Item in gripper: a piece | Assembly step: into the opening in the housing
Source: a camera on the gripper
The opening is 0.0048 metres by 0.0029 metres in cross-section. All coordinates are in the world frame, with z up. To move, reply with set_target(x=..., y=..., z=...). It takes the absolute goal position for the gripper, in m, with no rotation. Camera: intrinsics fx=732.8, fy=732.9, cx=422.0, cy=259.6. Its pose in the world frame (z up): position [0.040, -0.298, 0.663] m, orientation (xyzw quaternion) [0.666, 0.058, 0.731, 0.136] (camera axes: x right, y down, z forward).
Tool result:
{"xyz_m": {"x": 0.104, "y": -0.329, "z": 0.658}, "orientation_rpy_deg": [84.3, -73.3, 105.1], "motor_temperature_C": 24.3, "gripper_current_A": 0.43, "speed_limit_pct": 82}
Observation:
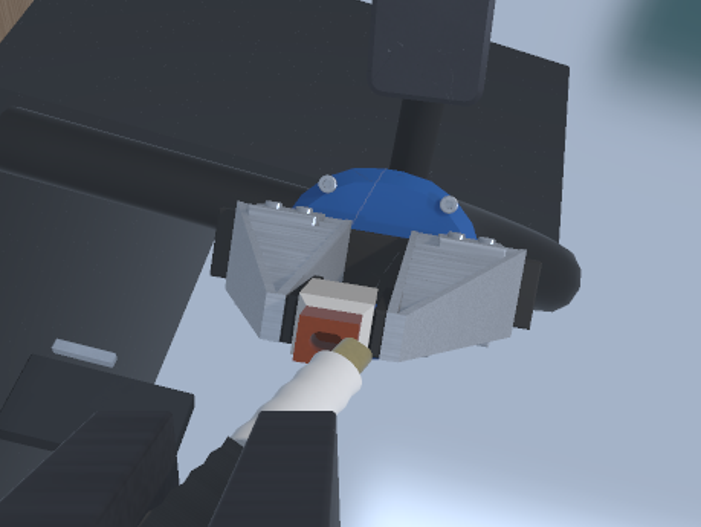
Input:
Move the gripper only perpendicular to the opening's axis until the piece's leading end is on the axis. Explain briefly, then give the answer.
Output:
Now at {"x": 0.104, "y": -0.329, "z": 0.658}
Move by {"x": 0.000, "y": -0.003, "z": -0.004}
x: 0.104 + 0.000 = 0.104
y: -0.329 - 0.003 = -0.332
z: 0.658 - 0.004 = 0.654
Final answer: set_target(x=0.104, y=-0.332, z=0.654)
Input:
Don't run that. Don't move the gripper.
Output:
set_target(x=0.104, y=-0.329, z=0.658)
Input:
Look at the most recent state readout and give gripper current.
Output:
0.43 A
